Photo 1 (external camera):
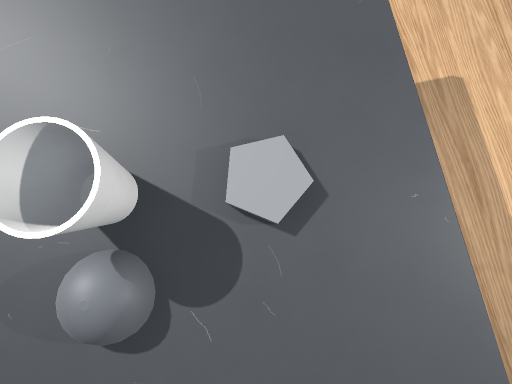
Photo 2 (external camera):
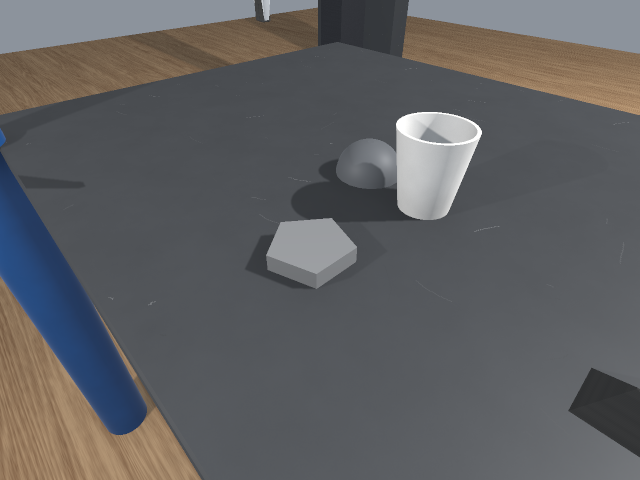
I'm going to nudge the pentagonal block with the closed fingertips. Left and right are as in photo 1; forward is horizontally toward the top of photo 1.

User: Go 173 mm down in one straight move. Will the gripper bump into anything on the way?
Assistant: Yes.
